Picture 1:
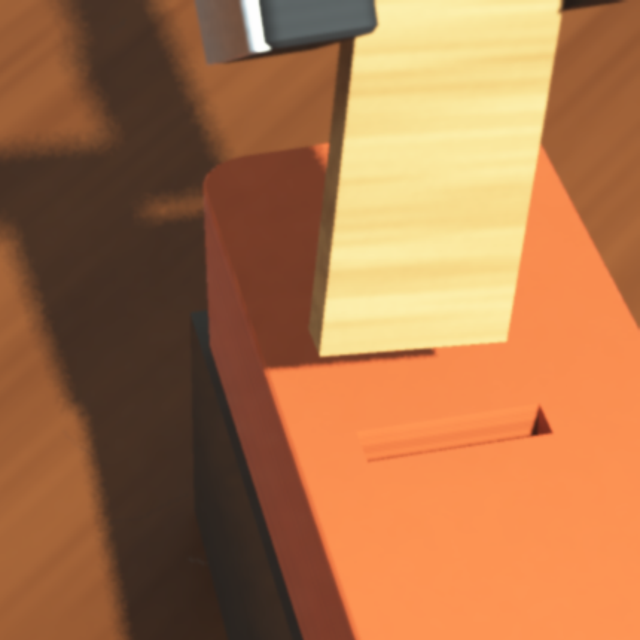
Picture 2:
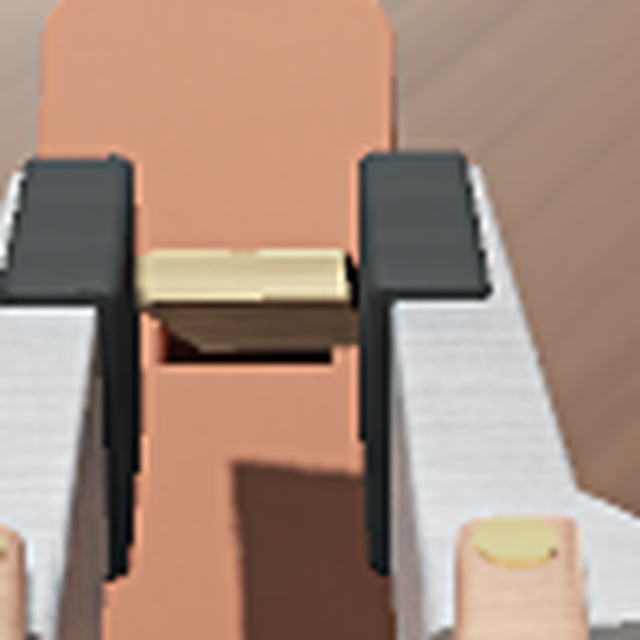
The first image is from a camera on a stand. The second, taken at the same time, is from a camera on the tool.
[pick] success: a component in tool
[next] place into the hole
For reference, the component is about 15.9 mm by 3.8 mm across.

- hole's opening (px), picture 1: (454, 432)
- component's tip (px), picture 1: (407, 337)
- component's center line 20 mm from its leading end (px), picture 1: (435, 130)
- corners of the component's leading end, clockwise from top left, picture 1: (308, 331), (492, 316), (506, 343), (319, 358)
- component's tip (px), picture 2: (292, 327)
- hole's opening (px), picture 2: (245, 344)
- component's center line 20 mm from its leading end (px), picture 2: (268, 304)
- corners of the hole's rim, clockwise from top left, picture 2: (158, 321), (332, 322), (332, 366), (157, 365)
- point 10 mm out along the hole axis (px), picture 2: (243, 331)
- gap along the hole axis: 11.4 mm
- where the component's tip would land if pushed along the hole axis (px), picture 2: (292, 342)
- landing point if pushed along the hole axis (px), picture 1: (404, 441)
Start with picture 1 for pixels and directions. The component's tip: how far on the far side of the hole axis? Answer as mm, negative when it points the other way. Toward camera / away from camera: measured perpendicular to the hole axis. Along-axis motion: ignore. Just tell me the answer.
-1.4
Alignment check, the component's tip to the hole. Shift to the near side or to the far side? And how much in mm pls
1.4 mm to the far side
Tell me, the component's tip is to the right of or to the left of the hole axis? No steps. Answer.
left
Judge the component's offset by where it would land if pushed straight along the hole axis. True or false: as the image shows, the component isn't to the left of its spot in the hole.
False
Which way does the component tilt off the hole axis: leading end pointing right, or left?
left
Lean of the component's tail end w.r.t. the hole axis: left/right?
right
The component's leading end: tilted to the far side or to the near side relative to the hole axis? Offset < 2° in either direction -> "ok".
near side
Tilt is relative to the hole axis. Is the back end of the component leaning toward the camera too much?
No
